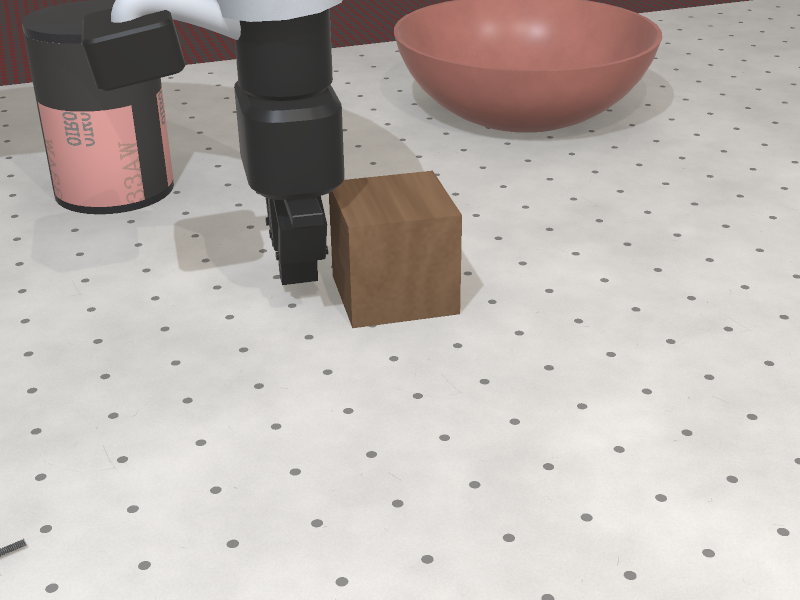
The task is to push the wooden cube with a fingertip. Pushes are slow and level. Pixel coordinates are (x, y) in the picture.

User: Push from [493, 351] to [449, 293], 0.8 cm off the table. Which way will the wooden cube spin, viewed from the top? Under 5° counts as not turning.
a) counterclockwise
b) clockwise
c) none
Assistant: a
